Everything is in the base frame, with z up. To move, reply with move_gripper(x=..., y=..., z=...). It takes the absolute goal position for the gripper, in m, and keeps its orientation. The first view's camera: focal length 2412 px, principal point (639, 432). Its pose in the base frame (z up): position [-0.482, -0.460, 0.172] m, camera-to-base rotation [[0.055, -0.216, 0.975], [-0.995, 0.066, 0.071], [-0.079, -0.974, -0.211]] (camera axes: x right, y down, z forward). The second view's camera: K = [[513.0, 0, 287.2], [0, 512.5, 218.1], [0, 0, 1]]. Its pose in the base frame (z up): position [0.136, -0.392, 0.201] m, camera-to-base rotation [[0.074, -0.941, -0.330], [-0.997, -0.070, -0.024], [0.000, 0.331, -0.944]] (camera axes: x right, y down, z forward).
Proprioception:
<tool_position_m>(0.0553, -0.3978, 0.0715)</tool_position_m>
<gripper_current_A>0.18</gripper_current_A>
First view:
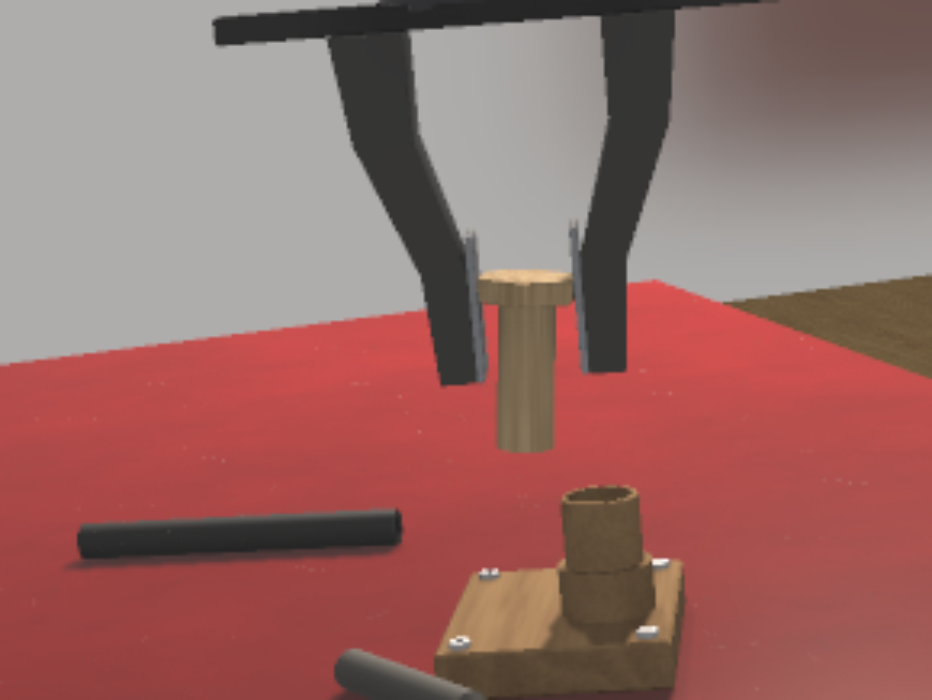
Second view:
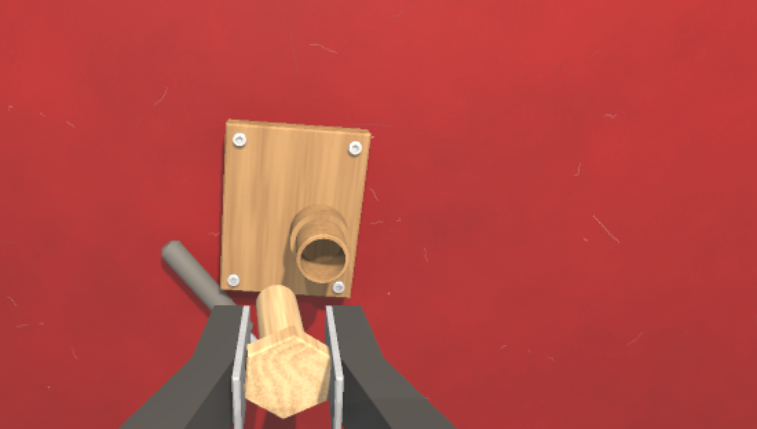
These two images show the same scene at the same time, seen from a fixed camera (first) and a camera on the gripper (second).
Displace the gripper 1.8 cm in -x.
move_gripper(x=0.0373, y=-0.3978, z=0.0715)
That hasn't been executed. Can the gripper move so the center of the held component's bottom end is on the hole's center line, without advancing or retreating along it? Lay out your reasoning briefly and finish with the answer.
Now at (0.0553, -0.3978, 0.0715)
Move by (0.0099, -0.0151, 0.0000)
x: 0.0553 + 0.0099 = 0.0652
y: -0.3978 - 0.0151 = -0.4129
z: 0.0715 + 0.0000 = 0.0715
Answer: move_gripper(x=0.0652, y=-0.4129, z=0.0715)
